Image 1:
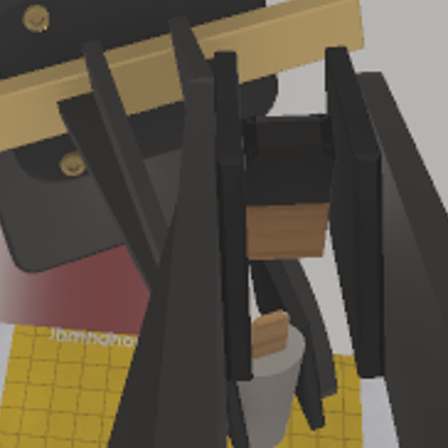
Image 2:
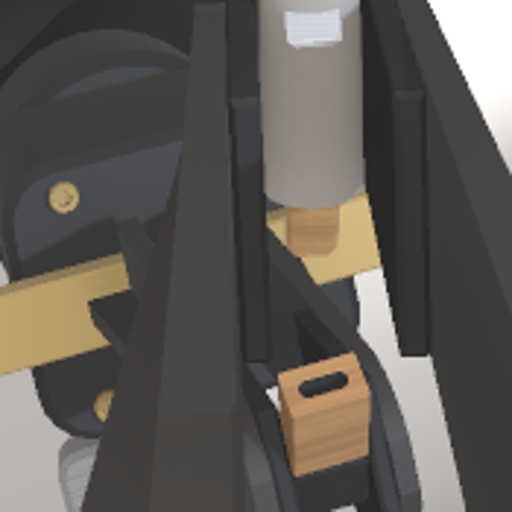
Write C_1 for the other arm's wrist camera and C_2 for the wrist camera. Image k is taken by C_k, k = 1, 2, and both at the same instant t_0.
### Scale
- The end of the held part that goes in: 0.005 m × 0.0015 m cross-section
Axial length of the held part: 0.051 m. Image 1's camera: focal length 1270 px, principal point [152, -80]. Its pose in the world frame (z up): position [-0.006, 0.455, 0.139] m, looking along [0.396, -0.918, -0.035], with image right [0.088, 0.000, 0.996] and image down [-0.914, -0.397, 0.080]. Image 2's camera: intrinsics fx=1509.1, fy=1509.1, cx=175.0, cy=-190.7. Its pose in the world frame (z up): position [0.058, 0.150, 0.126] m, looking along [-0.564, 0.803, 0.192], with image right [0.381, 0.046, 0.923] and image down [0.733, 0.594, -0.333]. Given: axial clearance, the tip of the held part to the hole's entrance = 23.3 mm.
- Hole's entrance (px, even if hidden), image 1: [282, 236]
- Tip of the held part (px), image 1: [270, 318]
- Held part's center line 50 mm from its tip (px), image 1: [264, 432]
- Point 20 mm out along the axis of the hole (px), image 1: [277, 302]
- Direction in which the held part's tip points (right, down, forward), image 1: [-0.05, -0.60, -0.80]
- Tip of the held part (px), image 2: [312, 251]
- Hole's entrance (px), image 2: [323, 384]
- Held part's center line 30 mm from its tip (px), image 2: [310, 38]
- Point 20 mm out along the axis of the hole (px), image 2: [323, 274]
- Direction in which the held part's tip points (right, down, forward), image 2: [0.06, 0.77, 0.64]
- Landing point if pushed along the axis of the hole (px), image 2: [313, 381]
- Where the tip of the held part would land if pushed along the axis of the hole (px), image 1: [274, 242]
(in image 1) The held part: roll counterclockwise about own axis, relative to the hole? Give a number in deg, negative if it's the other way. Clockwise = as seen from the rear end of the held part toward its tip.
-15
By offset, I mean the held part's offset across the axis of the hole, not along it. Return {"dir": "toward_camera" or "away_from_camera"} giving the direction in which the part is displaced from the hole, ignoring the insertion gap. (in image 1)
{"dir": "toward_camera"}
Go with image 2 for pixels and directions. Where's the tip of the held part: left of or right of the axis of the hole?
Left
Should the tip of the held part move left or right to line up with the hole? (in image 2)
Right
